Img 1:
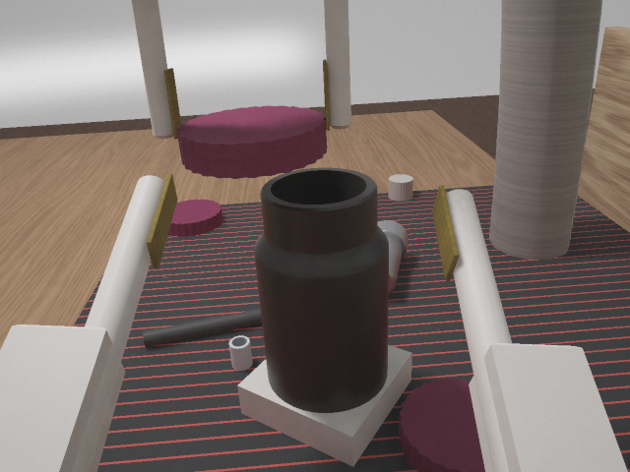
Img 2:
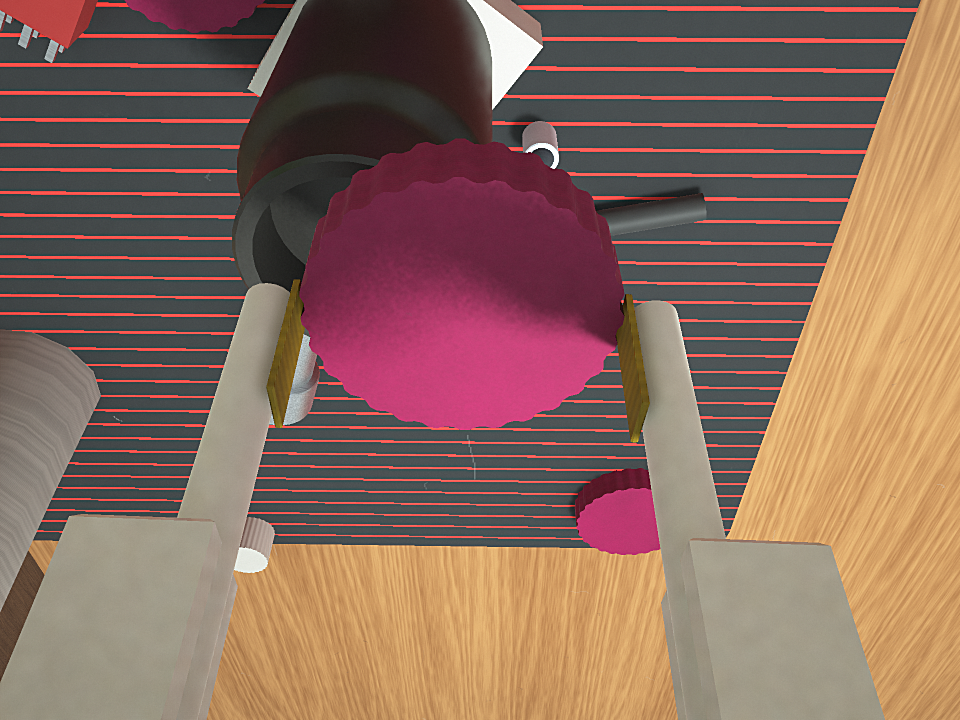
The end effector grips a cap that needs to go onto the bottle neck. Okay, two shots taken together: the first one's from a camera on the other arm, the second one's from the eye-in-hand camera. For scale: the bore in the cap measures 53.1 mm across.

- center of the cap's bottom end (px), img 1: (255, 153)
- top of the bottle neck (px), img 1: (318, 186)
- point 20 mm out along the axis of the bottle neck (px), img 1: (316, 141)
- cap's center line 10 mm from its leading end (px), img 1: (252, 128)
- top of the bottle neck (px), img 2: (350, 262)
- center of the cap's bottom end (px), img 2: (463, 278)
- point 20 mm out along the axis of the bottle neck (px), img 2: (337, 322)
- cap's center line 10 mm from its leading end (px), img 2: (462, 311)
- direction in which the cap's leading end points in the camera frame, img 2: [0.00, -0.68, 0.74]
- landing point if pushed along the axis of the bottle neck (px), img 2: (465, 219)
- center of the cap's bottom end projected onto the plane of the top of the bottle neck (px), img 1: (260, 199)
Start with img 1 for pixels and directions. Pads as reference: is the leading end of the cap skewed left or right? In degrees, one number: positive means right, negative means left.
1
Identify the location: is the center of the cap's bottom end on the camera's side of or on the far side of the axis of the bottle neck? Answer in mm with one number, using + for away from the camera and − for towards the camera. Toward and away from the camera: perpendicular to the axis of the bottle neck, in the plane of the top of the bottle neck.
-11.2
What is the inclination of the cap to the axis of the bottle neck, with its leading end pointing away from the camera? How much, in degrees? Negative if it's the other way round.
0
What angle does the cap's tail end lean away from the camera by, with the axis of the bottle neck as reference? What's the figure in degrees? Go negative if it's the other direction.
0
